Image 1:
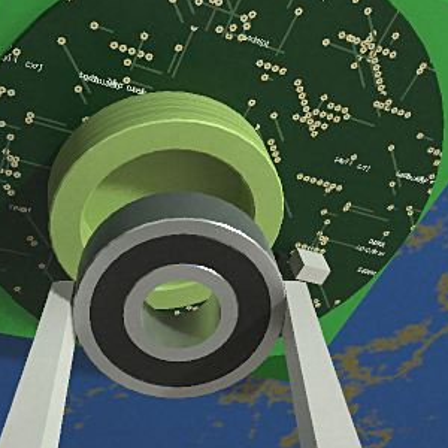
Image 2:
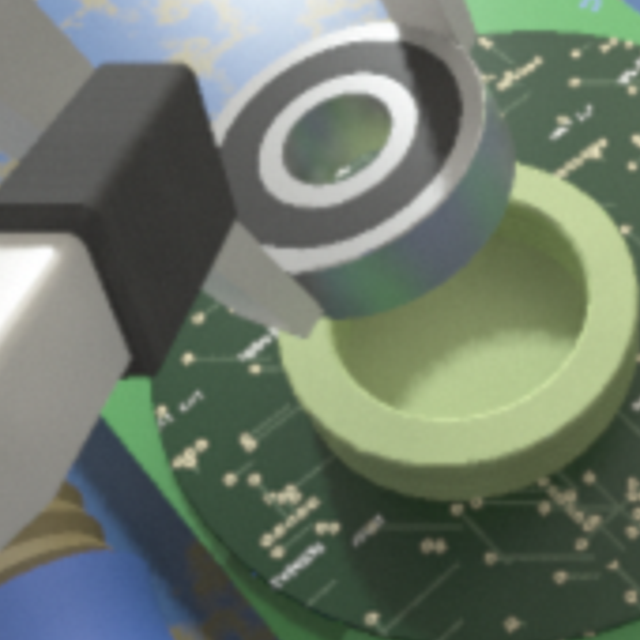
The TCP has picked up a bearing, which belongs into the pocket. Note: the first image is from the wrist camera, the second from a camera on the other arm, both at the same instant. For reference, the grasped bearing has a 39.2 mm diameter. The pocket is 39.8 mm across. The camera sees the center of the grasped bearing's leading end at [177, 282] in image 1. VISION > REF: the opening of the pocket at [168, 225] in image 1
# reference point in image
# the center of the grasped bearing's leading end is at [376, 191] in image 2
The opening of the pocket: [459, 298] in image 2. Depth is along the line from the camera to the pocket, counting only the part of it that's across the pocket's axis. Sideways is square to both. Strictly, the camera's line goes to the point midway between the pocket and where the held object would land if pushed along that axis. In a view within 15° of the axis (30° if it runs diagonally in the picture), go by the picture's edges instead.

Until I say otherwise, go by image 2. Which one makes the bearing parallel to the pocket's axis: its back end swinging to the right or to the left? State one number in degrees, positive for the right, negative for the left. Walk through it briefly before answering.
Leading end at [376, 191]
10 mm back along its center line: [343, 146]
If it were straight, that would be at [360, 144]
The difference has a component of 17.2 px to the left
At about 8.13 px/mm, that's 17.2 / 8.13 = 2.1 mm
Its back end leans asin(2.1 / 10) = 12° that way, so its leading end points to the right
So: 12
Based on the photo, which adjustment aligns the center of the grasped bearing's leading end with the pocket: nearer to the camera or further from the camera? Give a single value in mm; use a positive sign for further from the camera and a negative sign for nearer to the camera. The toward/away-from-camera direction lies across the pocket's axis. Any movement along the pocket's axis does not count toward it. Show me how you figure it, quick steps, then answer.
Image 2: leading end at [376, 191], pocket at [459, 298]
Image 1: leading end at [177, 282], pocket at [168, 225]
Let g be the gap along the axis, d the offset away from image 2's camera, and s the offset to the right in image 2
s ≈ -6.6 mm
In image 2 it looks 16.9 mm out along the axis: 0.54 g + 0.84 d + 0.03 s = 16.9
In image 1 it looks 11.4 mm out along the axis: 0.62 g - 0.42 d + 0.66 s = 11.4
Solving: g = 27.3 mm, d = 2.8 mm
So: -2.8
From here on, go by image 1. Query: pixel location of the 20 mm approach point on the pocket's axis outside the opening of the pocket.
[182, 282]
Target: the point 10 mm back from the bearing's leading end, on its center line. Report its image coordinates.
[180, 309]
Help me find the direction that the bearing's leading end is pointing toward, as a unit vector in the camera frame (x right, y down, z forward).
[-0.06, -0.47, 0.88]
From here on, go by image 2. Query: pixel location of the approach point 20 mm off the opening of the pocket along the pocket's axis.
[439, 224]
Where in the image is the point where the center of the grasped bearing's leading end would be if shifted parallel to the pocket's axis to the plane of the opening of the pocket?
[413, 296]
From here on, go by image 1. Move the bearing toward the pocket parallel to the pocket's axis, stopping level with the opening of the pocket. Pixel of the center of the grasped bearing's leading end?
[158, 202]
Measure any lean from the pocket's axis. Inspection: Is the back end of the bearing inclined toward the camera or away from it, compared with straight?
The back end is inclined 12° toward the camera.
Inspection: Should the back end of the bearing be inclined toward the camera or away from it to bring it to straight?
The back end should be inclined 12° away from the camera.
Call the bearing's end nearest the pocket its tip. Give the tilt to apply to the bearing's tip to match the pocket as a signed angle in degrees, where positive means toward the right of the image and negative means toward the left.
-3°
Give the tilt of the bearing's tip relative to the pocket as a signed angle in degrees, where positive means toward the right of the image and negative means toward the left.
+3°
